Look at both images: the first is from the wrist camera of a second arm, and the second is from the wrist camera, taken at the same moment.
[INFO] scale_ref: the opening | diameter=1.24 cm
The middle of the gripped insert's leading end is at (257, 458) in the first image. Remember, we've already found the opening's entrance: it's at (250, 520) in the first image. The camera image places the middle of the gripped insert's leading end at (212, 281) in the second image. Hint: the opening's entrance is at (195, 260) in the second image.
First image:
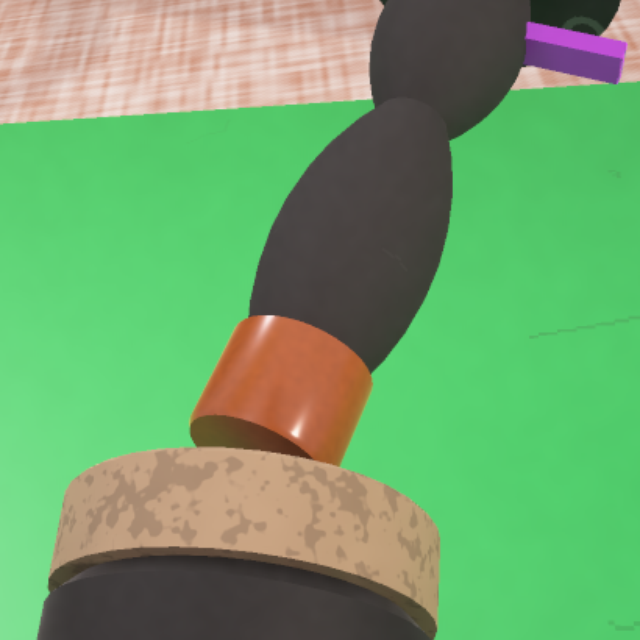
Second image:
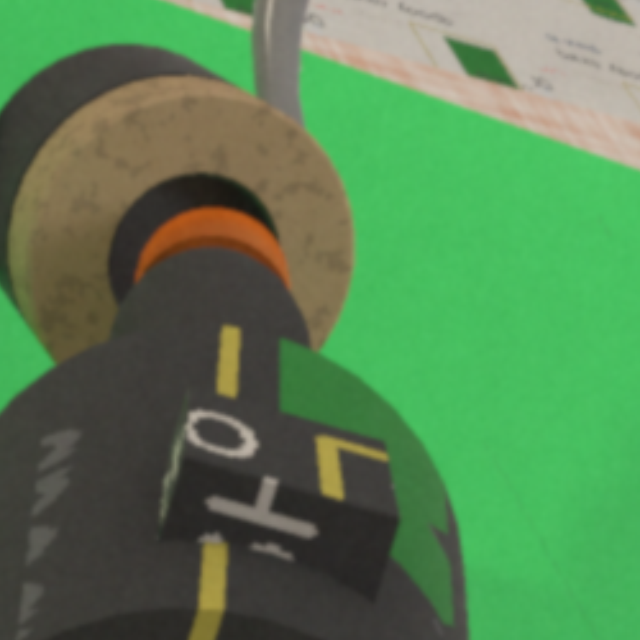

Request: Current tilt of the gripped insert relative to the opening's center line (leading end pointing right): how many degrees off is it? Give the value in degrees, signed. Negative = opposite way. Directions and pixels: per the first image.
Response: -17
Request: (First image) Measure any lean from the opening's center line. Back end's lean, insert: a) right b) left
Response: a
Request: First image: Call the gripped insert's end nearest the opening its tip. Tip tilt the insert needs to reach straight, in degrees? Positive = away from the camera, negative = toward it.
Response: +2°
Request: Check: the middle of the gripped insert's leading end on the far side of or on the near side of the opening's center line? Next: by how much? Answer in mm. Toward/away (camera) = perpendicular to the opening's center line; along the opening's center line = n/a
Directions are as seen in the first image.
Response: Far side, 0.3 mm
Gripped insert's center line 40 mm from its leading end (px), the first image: (440, 62)
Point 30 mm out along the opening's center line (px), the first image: (291, 159)
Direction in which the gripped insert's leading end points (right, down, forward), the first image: [-0.40, 0.76, -0.50]
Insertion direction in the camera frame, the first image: [-0.12, 0.85, -0.51]
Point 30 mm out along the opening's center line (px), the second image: (333, 386)
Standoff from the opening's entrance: 4.7 mm
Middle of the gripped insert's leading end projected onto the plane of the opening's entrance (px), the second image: (194, 264)
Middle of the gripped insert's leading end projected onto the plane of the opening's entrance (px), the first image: (250, 522)
